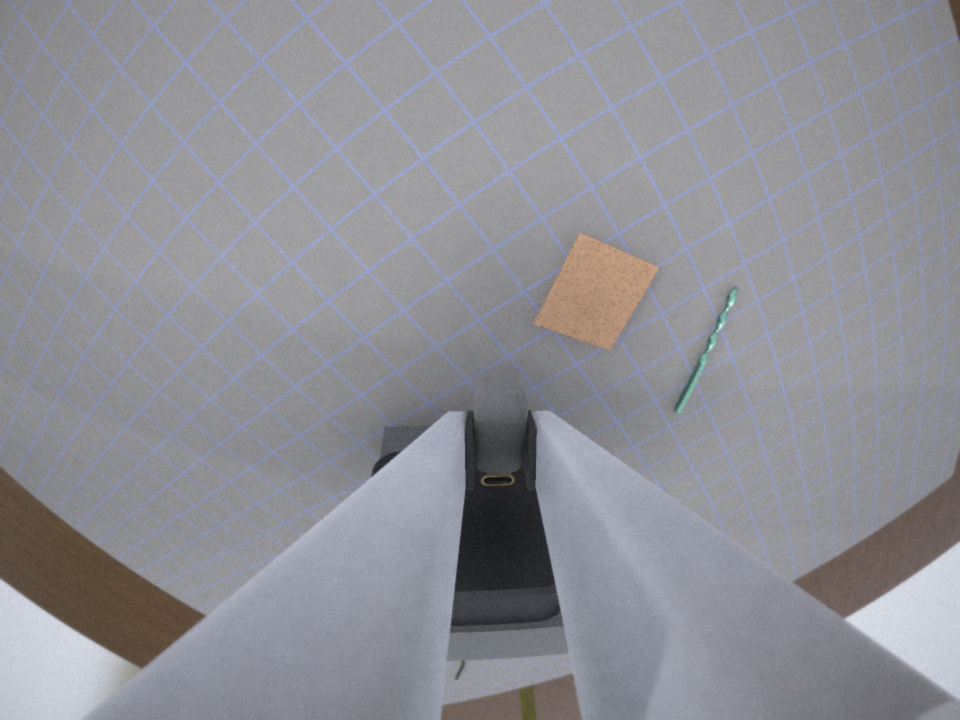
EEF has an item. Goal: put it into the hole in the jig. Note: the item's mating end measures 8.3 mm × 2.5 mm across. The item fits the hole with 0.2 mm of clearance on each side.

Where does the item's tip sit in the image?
(497, 473)
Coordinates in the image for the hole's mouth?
(497, 480)
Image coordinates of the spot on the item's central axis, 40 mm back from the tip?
(501, 391)
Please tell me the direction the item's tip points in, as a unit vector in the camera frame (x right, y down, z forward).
[0.01, 0.66, 0.75]
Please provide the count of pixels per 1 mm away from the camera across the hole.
2.4
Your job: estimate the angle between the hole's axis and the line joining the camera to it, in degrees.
42 degrees
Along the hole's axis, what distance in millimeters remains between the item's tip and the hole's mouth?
2.6 mm
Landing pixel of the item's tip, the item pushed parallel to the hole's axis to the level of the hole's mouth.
(497, 478)
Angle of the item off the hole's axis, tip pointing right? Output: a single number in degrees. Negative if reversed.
-1
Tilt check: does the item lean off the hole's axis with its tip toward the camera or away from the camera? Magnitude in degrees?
Away, 14 degrees
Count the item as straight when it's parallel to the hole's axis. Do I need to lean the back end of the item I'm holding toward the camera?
No.
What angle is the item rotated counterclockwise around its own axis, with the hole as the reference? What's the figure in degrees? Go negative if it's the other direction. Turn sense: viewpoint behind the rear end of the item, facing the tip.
-3
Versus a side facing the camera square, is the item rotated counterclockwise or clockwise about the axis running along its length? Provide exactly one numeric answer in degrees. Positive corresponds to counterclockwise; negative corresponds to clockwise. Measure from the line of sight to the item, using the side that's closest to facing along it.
3
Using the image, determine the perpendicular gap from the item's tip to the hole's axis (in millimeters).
0.7 mm
